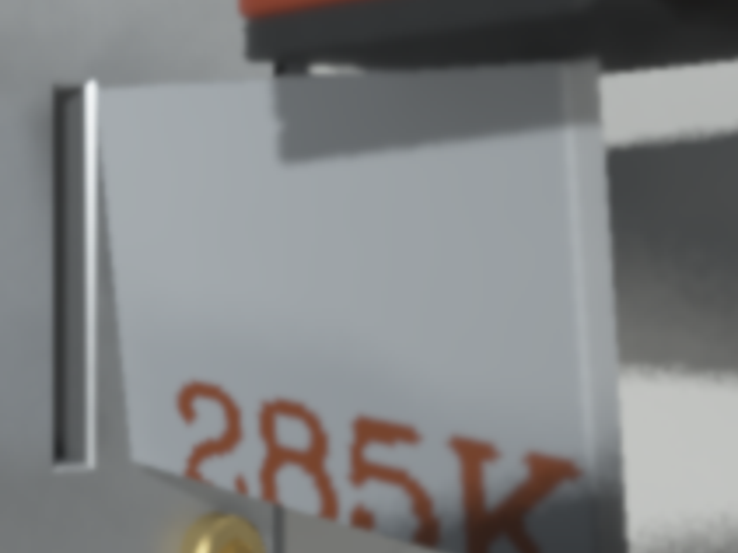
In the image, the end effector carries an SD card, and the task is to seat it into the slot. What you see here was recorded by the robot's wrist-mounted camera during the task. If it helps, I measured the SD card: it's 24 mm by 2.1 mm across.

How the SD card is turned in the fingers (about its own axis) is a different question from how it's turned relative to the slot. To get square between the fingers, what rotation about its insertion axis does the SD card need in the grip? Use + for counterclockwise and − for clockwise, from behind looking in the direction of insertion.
-9°

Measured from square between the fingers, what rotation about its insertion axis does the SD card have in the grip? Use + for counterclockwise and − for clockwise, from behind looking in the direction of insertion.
9°

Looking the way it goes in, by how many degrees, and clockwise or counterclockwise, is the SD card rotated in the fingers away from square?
It's rotated 9° counterclockwise away from square.

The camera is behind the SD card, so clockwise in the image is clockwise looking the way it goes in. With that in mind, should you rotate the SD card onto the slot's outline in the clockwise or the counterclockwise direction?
Rotate it in the clockwise direction.

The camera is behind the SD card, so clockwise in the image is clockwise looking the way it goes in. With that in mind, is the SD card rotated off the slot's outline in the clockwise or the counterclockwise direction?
It's rotated off in the counterclockwise direction.

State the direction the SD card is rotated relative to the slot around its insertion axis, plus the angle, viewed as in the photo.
counterclockwise, 10°

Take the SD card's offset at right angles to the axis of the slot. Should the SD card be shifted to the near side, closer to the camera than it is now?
Yes

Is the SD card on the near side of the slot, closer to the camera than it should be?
No

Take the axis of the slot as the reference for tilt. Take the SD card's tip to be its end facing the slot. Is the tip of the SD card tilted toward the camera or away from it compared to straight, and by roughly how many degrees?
Away from the camera, 5°

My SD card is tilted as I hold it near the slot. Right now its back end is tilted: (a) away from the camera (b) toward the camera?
b

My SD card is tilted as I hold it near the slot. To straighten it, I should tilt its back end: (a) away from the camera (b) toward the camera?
a

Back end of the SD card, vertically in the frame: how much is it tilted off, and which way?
4°, down
